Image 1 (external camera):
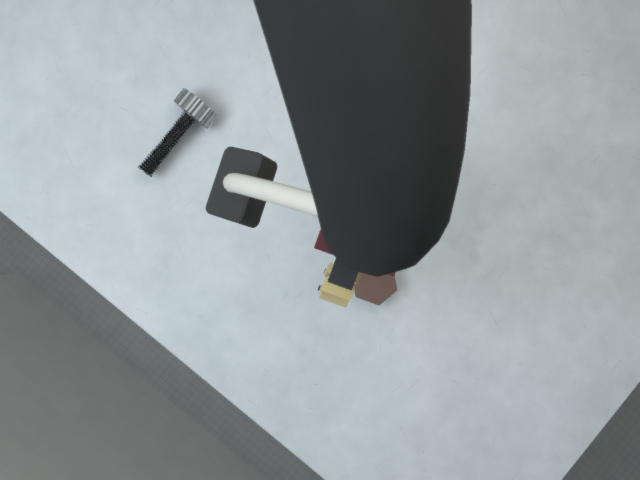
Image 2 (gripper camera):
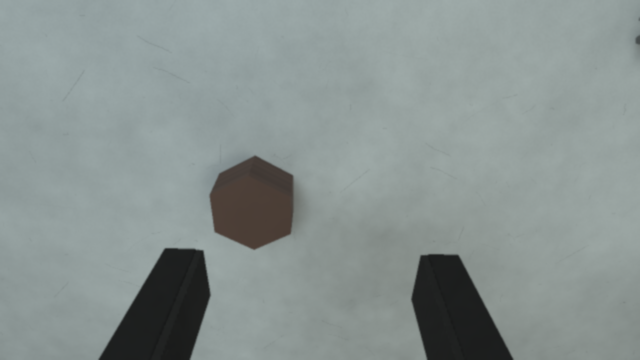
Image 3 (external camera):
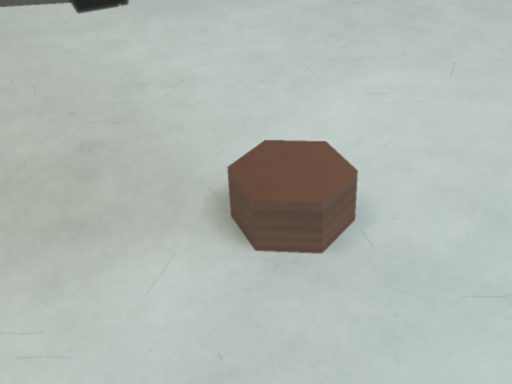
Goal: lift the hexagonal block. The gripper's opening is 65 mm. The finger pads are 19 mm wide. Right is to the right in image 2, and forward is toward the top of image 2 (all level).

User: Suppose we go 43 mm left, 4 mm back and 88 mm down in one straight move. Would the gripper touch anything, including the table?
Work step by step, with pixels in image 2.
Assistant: Path of the gripper's tip: (311, 274) to (231, 157)
Height above the table: 123 mm to 35 mm
Nothing is in the way.
Answer: No.
